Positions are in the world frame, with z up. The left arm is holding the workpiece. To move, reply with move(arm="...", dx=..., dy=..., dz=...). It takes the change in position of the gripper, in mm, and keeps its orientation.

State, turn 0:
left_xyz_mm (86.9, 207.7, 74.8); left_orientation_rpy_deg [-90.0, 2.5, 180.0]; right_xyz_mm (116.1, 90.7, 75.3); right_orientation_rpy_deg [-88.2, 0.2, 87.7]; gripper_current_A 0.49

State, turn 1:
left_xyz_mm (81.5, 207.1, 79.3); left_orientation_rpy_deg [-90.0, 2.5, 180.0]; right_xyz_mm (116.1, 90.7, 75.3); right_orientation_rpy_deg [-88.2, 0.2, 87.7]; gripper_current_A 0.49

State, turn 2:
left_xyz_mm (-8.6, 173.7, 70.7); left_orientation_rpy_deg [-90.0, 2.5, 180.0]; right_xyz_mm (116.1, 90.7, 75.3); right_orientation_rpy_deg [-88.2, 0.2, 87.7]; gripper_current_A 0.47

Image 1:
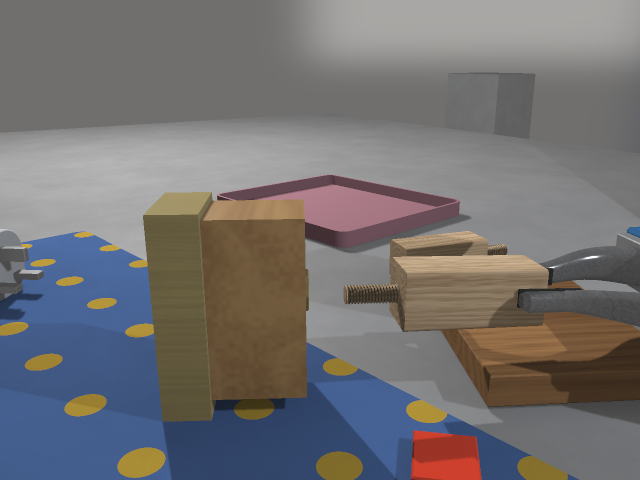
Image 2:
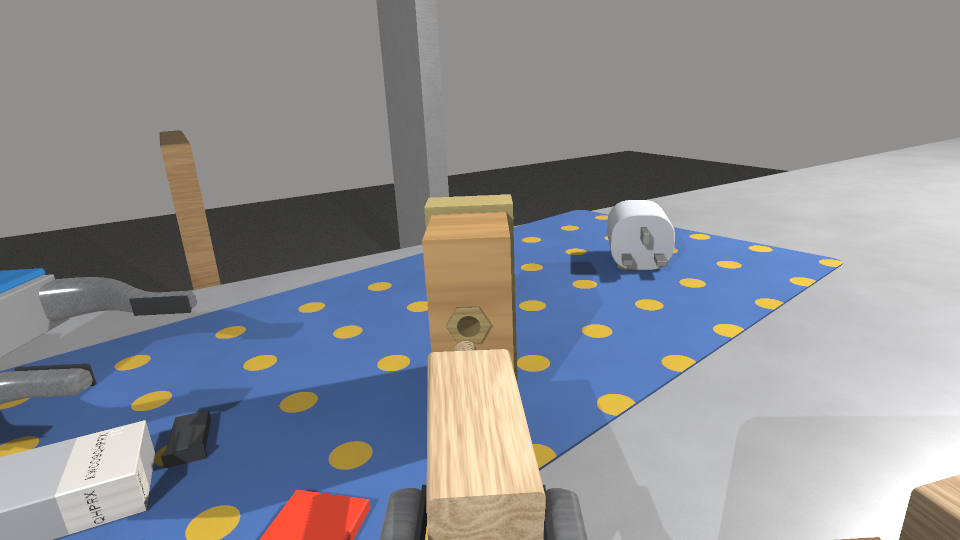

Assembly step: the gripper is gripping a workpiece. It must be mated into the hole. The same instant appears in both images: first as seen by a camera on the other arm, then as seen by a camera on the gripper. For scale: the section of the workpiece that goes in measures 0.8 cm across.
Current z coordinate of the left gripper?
70.7

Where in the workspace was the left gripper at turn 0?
(86.9, 207.7, 74.8)
